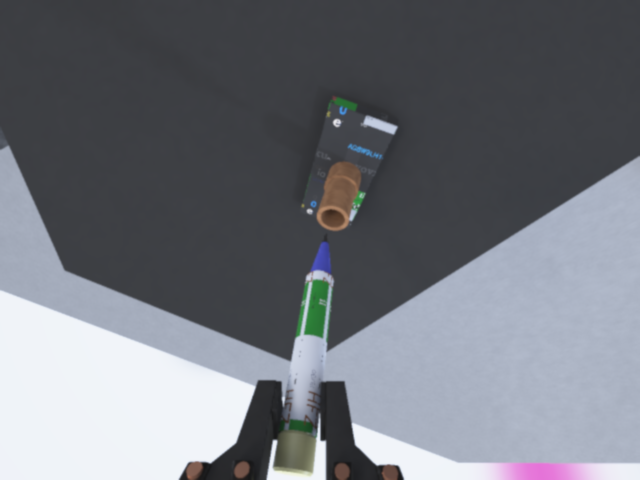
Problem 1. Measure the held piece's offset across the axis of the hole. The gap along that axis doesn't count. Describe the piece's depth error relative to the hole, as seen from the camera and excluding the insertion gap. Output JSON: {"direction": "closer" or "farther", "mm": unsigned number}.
{"direction": "closer", "mm": 2.4}
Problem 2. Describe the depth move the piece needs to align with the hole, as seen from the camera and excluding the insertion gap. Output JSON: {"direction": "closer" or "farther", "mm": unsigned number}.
{"direction": "farther", "mm": 2.4}
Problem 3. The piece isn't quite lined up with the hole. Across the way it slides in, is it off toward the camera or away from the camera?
toward
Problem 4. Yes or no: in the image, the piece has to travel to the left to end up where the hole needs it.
No
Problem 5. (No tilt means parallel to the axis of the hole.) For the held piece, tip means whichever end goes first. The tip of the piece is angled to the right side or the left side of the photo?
It is angled to the left side.
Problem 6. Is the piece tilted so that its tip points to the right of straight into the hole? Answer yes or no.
no
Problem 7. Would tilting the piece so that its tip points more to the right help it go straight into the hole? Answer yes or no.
yes
